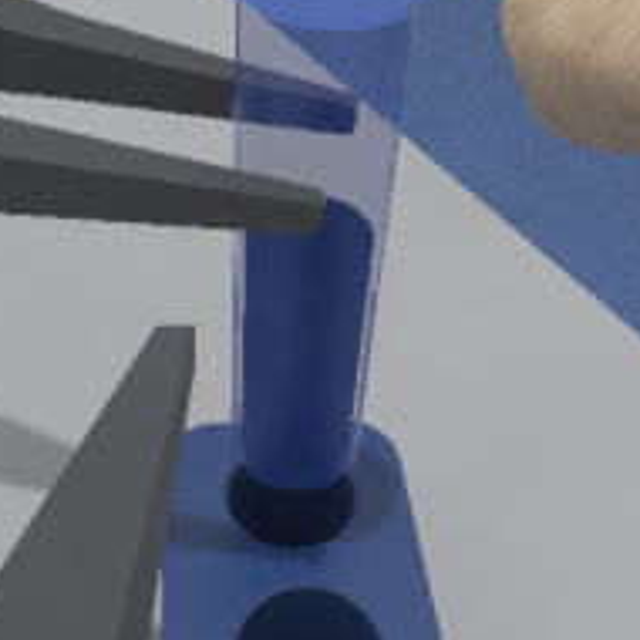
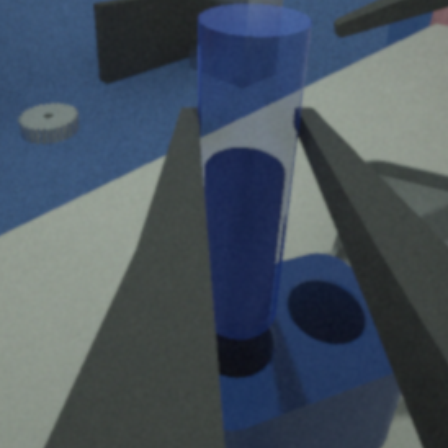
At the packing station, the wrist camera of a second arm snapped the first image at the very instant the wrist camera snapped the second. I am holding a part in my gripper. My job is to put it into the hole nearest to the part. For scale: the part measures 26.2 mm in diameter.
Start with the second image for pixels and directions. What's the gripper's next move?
It's lined up and straight, so slide it straight in.
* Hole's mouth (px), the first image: [291, 492]
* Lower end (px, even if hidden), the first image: [294, 443]
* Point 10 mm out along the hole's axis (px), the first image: [294, 462]
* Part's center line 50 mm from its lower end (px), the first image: [308, 248]
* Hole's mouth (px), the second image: [233, 336]
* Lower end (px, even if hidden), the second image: [235, 304]
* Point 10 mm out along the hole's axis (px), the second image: [234, 316]
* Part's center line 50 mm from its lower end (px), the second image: [243, 180]
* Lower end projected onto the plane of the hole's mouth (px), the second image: [233, 337]
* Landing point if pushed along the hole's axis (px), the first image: [289, 492]

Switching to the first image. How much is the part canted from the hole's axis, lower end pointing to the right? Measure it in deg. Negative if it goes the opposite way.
+1

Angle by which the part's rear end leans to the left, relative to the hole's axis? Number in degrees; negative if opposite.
+1
